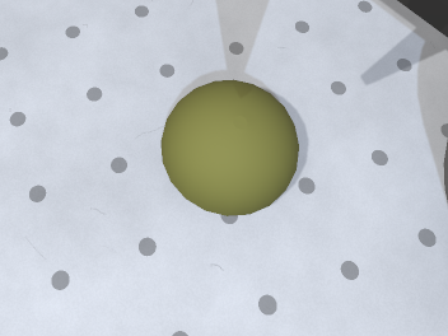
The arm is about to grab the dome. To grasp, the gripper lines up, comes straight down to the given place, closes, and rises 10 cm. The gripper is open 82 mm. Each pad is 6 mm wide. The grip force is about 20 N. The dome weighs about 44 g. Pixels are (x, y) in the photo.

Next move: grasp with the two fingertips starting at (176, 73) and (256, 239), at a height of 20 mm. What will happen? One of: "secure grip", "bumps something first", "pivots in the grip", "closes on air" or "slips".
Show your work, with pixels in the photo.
Way in: clear.
The fingers overlap it by 12 mm from their tips.
They meet a corner or a slope.
That's too steep for friction to hold.
Answer: slips
